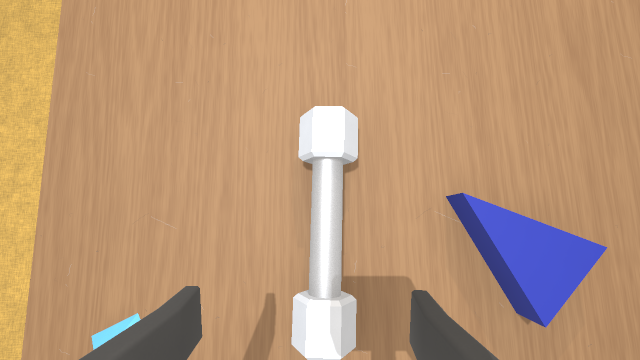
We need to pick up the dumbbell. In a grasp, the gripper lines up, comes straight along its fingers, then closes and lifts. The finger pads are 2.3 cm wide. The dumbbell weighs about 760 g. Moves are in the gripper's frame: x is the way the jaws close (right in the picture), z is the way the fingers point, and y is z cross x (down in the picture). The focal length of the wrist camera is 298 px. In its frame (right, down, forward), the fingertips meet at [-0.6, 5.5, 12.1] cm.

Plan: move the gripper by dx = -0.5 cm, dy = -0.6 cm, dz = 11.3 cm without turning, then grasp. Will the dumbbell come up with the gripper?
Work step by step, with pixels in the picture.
Open fingertips: [256, 224] and [365, 225]
Their height above the table: 1.6 cm
Way in: clear.
The fingers overlap it by 2.0 cm from their tips.
Width at the pads: 2.3 cm
Once gripped, the pads press on it head-on.
Weight: about 760 g
Center of mass: [326, 225]
The pads can hold that.
Answer: Yes

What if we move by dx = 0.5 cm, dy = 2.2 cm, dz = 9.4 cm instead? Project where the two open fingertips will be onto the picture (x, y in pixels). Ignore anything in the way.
[264, 268] and [381, 270]

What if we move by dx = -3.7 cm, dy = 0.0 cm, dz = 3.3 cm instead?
[157, 275] and [319, 278]
